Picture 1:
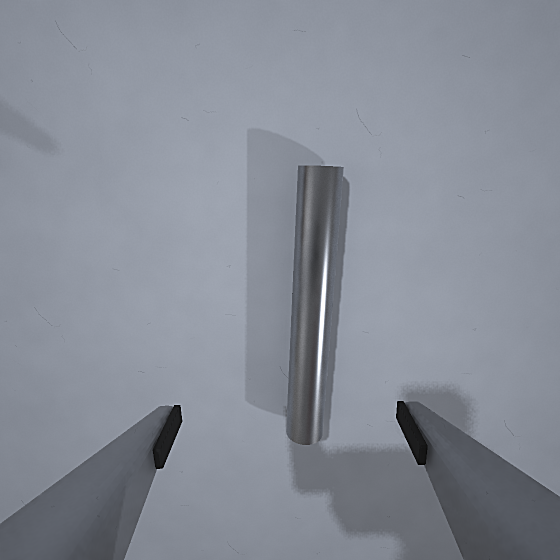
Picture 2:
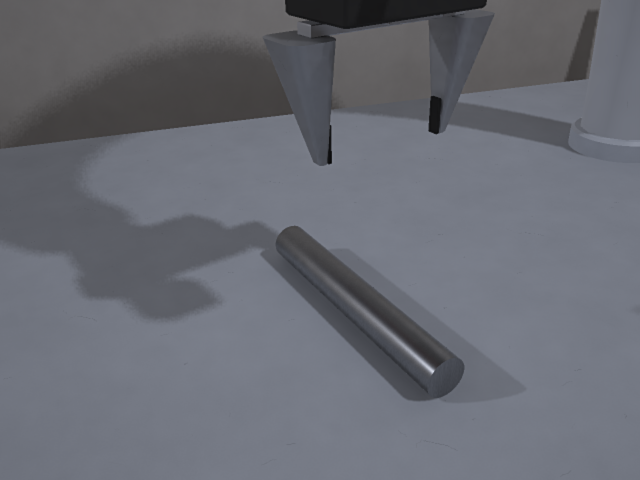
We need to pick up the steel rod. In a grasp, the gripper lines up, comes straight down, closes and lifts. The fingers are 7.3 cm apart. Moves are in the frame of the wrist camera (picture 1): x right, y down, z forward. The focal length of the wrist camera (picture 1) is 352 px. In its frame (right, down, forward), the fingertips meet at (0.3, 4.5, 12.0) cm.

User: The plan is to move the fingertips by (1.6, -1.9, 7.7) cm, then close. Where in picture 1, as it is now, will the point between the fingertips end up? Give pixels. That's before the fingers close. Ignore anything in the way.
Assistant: (314, 325)

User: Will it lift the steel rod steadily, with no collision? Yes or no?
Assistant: No

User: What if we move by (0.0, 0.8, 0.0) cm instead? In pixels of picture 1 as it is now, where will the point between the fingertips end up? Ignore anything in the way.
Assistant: (287, 434)

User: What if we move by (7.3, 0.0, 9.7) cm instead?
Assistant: (402, 352)

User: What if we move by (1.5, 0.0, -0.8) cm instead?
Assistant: (335, 420)

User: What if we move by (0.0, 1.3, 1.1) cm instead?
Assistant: (287, 435)
